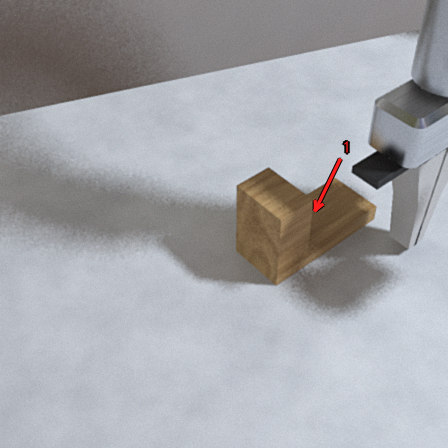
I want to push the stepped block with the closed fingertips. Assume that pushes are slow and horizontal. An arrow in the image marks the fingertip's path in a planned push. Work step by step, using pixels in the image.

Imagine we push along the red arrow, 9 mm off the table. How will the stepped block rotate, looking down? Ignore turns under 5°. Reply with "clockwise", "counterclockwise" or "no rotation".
Center of mass: [290, 224]
Path: [340, 159] to [315, 210]
Looking along the push, its line passes 8 mm left of the center of mass.
Pushing on the left turns it clockwise.
Answer: clockwise
